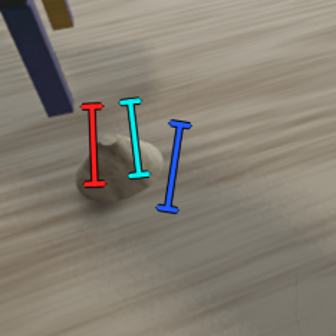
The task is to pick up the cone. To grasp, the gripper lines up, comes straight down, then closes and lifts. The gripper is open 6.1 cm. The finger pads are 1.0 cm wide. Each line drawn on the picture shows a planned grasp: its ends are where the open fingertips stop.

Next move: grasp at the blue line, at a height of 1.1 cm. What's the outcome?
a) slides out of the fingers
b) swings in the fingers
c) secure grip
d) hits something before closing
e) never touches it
e
